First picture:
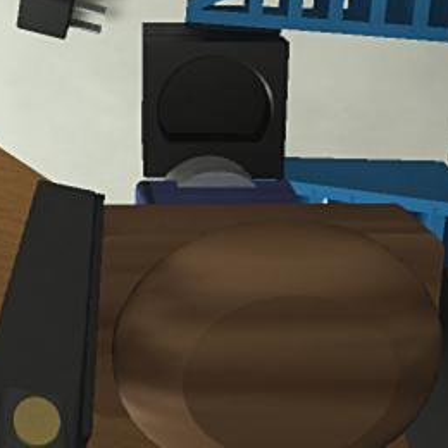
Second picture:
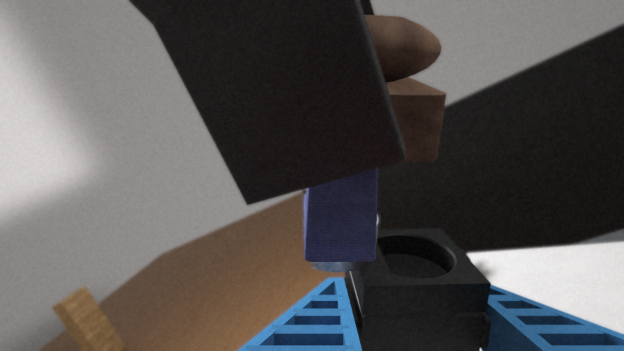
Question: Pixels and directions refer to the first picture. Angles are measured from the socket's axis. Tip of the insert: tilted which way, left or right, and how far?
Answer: 5° to the left

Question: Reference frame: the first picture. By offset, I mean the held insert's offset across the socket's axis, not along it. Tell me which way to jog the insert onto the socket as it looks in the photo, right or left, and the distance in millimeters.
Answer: Right, 7.1 millimeters

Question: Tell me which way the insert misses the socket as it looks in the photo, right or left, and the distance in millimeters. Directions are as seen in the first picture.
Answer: Left, 7.1 millimeters

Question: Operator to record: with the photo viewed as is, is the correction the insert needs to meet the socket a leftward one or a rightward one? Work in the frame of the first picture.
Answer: Rightward

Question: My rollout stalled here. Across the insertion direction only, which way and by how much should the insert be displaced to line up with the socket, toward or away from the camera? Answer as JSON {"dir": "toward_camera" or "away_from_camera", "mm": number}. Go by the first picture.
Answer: {"dir": "toward_camera", "mm": 17.3}

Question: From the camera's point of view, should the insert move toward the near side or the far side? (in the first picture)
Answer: Toward the near side.
